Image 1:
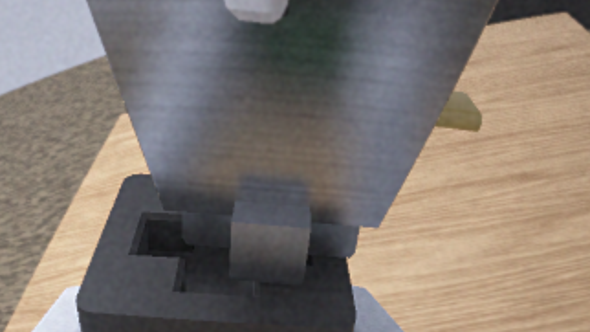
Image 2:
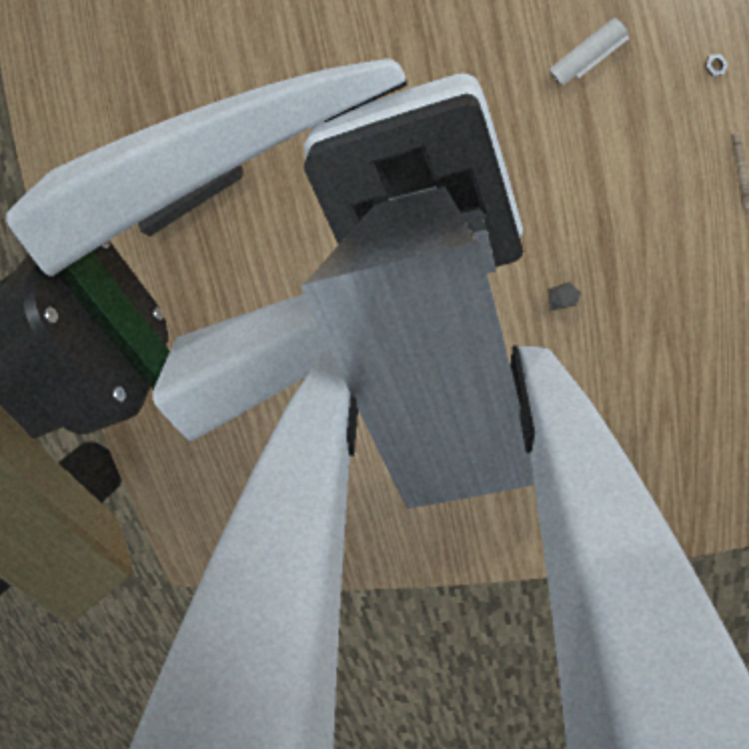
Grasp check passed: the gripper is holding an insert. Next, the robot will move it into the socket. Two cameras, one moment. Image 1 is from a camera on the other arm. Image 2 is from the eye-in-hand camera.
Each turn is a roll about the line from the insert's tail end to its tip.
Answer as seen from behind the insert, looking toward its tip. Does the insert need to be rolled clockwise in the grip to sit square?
yes
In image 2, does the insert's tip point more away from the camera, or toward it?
away
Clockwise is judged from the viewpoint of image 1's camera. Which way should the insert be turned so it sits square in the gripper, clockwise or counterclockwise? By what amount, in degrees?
clockwise, 15°
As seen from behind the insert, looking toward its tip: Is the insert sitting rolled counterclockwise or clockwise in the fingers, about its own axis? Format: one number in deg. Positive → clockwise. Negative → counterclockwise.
-15
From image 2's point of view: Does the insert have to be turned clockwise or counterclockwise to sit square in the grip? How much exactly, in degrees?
clockwise, 15°
